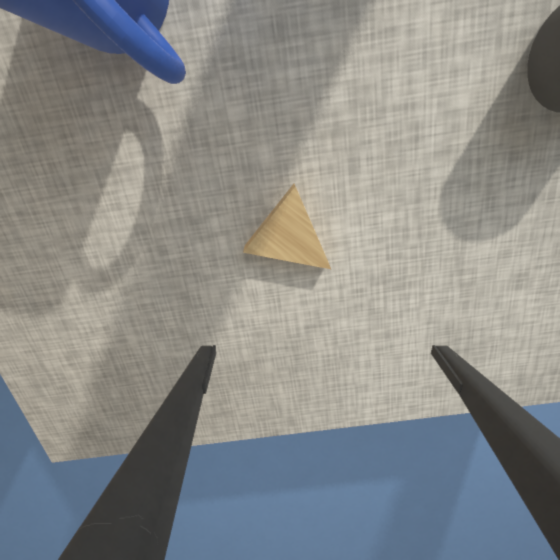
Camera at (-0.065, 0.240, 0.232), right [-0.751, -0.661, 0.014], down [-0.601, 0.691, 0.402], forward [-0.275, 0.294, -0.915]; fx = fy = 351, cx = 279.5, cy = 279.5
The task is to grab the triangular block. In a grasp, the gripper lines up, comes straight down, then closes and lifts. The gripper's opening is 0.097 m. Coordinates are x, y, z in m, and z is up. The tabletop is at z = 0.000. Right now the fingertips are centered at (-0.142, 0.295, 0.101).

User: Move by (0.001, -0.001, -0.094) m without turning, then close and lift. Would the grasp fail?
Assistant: Yes

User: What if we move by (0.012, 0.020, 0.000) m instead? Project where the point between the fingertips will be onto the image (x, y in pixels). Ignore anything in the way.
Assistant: (275, 362)

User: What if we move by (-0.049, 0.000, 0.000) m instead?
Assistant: (396, 403)

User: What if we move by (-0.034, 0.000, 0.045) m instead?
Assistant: (409, 475)

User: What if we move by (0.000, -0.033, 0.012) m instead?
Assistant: (386, 313)

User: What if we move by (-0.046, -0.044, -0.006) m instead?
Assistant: (458, 335)

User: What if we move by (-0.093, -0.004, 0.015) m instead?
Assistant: (473, 467)

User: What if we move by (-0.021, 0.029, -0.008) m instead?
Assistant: (312, 397)

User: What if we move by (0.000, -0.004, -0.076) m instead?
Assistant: (313, 276)
